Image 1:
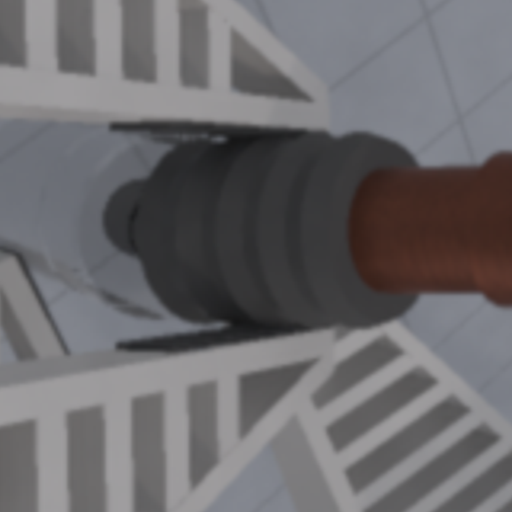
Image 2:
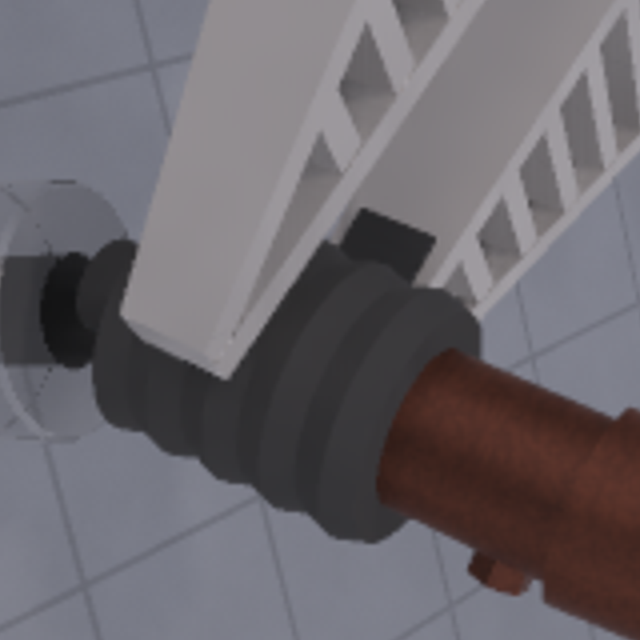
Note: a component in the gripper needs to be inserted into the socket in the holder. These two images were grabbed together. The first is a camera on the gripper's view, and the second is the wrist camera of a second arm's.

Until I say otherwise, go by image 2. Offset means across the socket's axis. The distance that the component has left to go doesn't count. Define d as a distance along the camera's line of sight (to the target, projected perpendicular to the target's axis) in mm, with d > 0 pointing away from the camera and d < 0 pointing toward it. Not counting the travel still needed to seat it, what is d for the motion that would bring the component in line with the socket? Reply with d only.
-1

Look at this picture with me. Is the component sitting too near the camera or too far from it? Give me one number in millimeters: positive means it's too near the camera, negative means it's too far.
-1 mm

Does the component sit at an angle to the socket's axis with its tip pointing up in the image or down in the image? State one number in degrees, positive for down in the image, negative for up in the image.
-21

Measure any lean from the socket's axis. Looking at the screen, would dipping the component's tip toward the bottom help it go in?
Yes
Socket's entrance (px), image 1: (170, 226)
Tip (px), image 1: (159, 231)
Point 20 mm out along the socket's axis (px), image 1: (294, 267)
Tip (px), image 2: (107, 282)
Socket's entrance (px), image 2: (75, 310)
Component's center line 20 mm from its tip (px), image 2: (374, 406)
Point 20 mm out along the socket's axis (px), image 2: (360, 313)
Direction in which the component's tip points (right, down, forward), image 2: [-0.84, -0.36, 0.41]
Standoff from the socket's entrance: 2 mm
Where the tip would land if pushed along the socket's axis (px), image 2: (82, 282)
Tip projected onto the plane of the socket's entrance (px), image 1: (148, 228)
